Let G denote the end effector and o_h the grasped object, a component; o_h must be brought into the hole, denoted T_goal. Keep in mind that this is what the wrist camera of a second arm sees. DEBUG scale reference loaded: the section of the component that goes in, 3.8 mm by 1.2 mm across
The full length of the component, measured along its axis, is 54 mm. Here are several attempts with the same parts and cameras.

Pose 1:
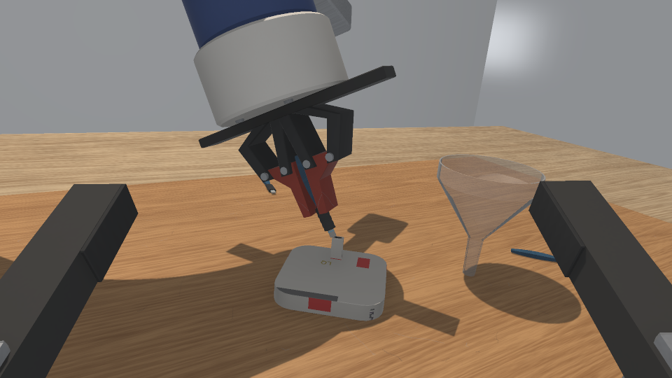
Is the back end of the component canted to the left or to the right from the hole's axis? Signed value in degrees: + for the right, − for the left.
-27.2

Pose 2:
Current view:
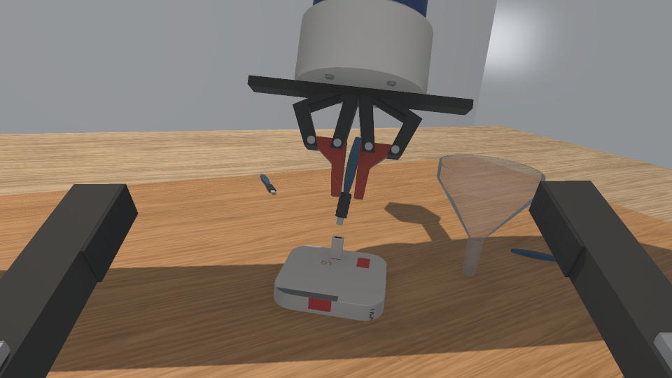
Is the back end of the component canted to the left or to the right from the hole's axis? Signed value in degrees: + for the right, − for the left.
6.6

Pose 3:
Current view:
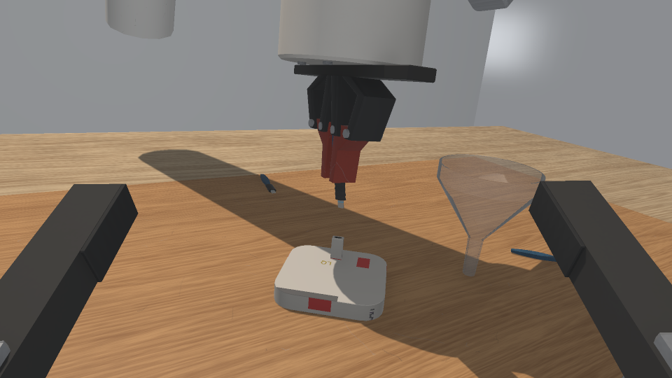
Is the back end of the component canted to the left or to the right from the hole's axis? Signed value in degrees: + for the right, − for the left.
-7.5

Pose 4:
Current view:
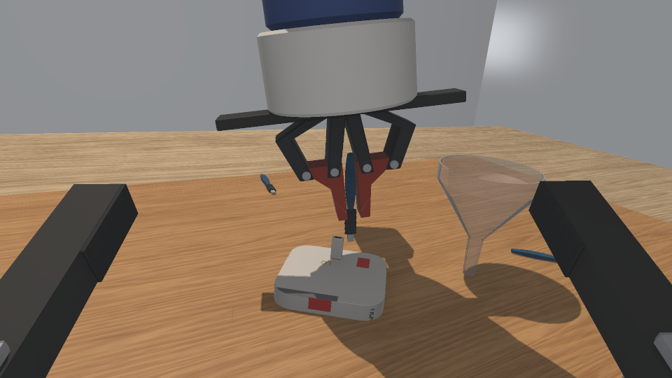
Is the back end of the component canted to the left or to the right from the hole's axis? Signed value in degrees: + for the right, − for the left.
-5.4

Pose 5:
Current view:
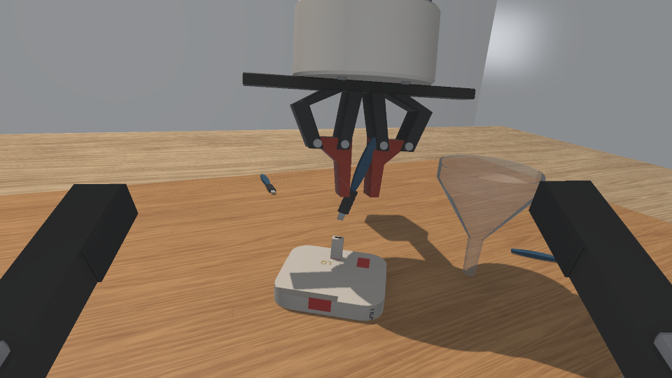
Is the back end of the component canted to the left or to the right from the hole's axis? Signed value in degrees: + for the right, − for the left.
16.8
